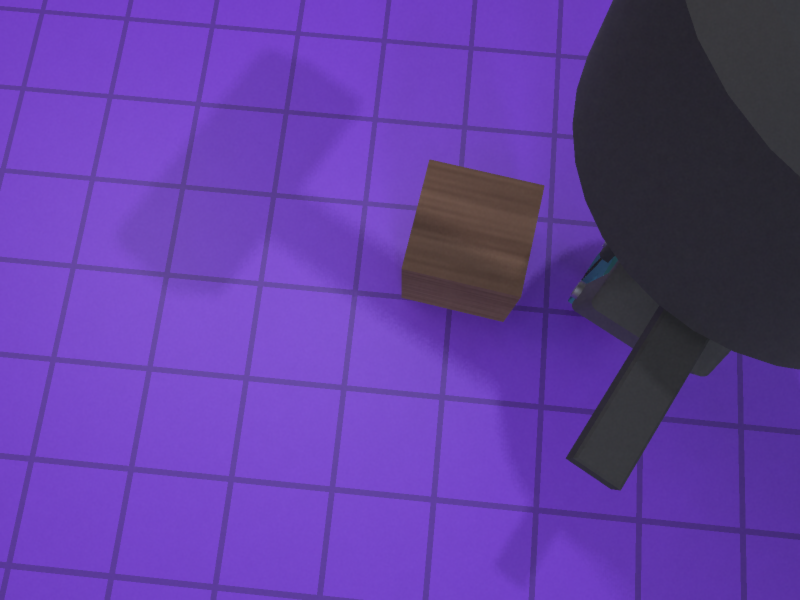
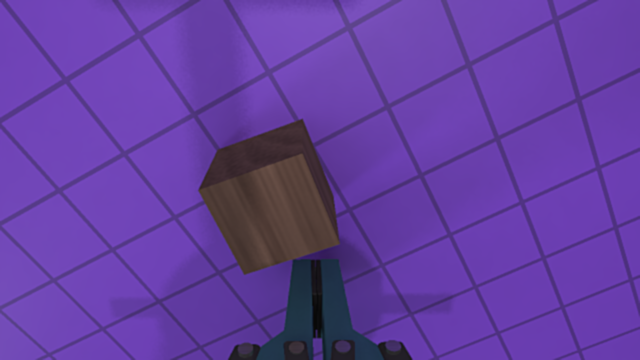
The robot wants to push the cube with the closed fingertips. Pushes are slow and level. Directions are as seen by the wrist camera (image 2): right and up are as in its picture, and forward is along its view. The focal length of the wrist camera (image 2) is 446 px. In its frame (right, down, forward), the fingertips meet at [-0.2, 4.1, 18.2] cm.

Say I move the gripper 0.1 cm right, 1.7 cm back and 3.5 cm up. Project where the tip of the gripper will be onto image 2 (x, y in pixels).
[318, 196]

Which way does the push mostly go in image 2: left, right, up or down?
up

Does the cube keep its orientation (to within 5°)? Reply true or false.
false
